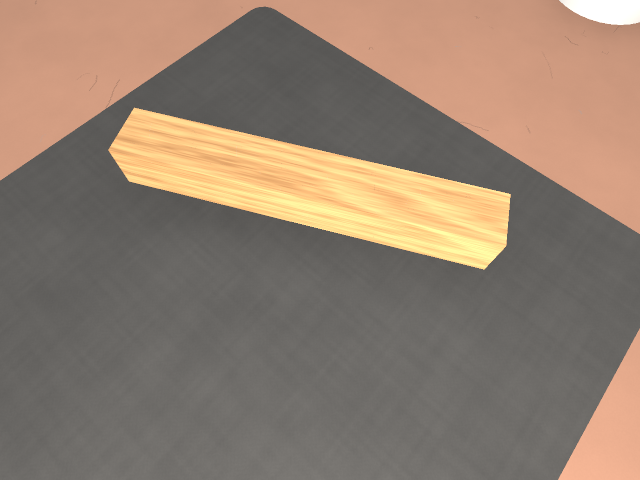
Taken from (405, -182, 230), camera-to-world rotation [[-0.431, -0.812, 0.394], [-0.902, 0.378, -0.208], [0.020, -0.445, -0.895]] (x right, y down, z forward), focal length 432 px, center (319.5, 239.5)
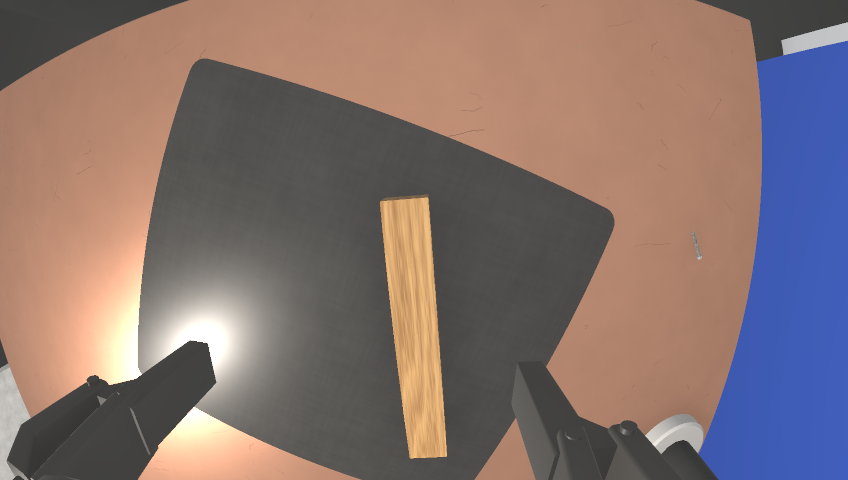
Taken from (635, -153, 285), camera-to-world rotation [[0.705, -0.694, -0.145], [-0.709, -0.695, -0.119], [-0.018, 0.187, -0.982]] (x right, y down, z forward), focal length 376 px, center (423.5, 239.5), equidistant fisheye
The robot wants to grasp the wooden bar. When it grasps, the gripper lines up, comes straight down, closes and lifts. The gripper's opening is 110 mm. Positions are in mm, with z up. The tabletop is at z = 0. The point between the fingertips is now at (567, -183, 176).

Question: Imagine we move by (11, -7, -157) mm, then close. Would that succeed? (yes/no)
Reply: yes
